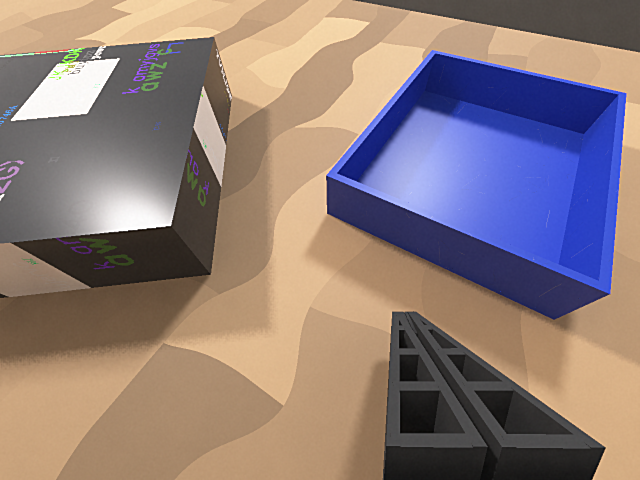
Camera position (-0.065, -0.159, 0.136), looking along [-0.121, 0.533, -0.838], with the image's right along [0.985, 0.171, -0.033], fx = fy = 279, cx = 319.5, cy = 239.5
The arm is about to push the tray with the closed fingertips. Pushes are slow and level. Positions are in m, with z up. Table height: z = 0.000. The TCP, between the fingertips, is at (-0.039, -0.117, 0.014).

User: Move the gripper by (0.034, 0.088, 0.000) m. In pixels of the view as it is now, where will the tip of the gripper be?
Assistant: (463, 182)

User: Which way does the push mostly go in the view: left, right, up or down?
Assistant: up

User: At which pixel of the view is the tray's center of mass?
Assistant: (474, 160)

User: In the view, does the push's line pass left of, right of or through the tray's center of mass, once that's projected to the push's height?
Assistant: Through it

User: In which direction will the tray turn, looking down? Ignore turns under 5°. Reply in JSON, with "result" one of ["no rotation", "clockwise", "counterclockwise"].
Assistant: {"result": "no rotation"}

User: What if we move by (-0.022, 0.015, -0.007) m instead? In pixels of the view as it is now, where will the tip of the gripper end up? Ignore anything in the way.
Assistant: (354, 287)
